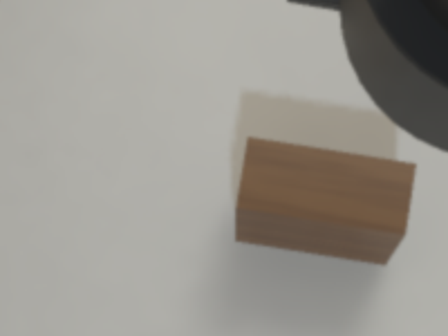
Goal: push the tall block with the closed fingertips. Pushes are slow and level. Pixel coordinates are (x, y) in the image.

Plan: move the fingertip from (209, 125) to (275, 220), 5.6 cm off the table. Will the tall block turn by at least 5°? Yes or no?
Yes
